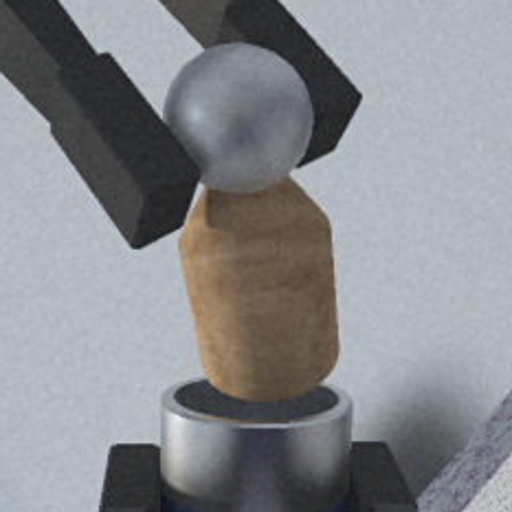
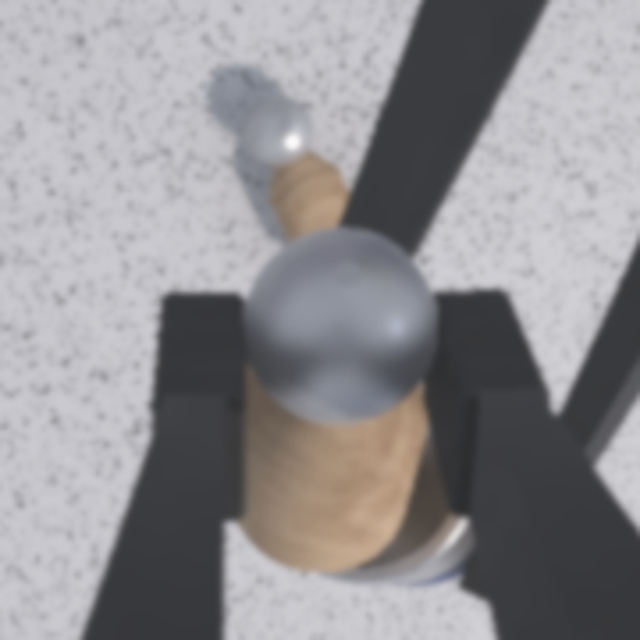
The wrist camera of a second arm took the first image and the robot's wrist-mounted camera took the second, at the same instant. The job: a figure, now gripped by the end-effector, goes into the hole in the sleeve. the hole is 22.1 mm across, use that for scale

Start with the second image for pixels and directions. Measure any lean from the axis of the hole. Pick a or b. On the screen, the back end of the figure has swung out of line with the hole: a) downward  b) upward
b

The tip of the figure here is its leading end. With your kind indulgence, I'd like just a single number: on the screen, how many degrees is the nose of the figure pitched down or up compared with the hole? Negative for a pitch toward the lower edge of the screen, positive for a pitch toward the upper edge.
-25°

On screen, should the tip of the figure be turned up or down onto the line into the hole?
up

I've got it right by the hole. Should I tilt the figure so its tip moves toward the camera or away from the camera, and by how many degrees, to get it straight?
Tip toward the camera, 16°

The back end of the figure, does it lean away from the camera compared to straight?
No

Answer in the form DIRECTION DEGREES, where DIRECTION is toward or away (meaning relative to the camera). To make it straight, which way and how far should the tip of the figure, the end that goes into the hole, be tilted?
toward 16

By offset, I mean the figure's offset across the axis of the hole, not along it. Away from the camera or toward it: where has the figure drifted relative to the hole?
Away from it

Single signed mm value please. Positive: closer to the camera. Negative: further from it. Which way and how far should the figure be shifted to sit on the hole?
3

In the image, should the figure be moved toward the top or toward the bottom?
Top

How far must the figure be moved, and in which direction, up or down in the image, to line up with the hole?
4 mm up
